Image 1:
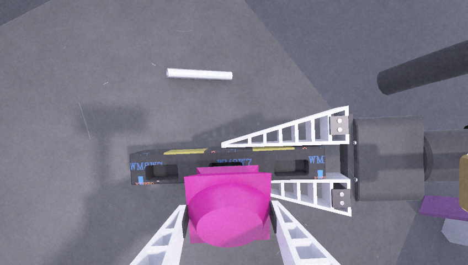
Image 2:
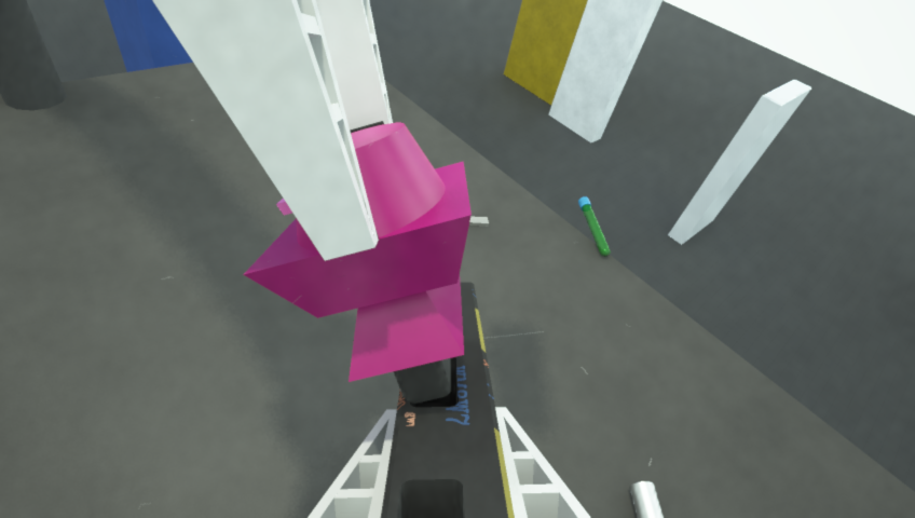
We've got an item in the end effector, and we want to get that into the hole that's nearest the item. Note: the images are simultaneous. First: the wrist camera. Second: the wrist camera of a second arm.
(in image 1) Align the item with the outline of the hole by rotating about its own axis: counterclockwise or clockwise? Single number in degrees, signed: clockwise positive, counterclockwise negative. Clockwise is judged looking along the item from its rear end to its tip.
-1

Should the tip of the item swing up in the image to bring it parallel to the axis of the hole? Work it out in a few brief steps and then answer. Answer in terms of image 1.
Tip at (227, 172)
50 mm back along its center line: (228, 203)
If it were straight, that would be at (221, 186)
The difference has a component of 17.5 px down in the image
At about 1.37 px/mm, that's 17.5 / 1.37 = 12.8 mm
Its rear end leans asin(12.8 / 50) = 15° that way, so its tip points up in the image
So: No

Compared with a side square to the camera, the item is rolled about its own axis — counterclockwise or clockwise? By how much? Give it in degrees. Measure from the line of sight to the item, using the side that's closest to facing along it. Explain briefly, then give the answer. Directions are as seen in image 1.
Across its tip, its midline runs from (212, 173) to (243, 171)
Square to the camera, that would run from (212, 173) to (243, 171)
So it's rolled about 0°
So: 0°

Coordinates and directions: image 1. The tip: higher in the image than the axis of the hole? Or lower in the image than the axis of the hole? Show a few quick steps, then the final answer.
Tip at (227, 172), hole at (225, 170)
Gap along the axis ≈ 4.0 mm
Pushed straight in, it lands at (228, 171)
Its miss has a component of 1.1 px down in the image
Scale that way ≈ 1.06 px/mm
Offset = 1.1 / 1.06 = 1.0 mm
So: Lower

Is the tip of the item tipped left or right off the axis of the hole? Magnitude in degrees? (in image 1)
Left, 6°

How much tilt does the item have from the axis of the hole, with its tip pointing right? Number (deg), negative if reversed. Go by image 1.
-6
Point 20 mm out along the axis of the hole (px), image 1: (223, 175)
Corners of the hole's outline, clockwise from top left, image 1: (208, 163), (242, 161), (242, 177), (209, 178)
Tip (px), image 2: (430, 371)
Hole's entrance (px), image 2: (434, 378)
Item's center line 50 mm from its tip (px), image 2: (381, 231)
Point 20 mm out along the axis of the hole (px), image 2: (433, 323)
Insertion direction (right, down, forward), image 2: [0.00, 0.95, 0.30]
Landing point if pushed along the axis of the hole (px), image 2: (431, 382)

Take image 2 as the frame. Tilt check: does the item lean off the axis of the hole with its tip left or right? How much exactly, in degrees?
Right, 15°

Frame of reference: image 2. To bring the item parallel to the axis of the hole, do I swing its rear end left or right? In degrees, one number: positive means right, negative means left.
15
